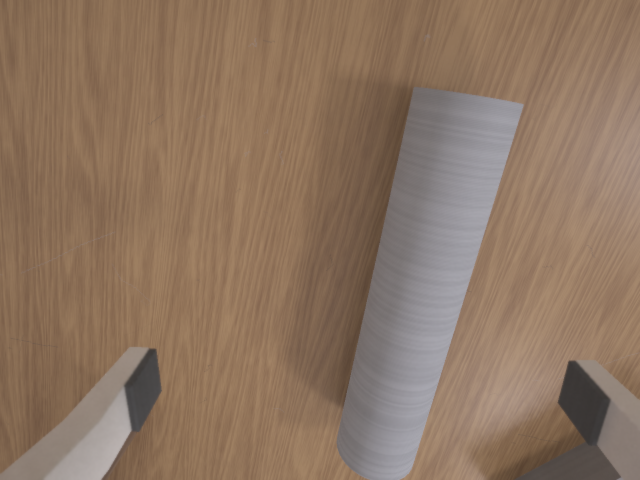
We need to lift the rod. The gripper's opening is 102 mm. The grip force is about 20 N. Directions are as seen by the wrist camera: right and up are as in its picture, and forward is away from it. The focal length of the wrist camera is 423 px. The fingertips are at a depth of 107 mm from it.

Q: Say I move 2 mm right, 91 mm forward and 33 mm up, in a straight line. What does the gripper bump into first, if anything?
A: The rod
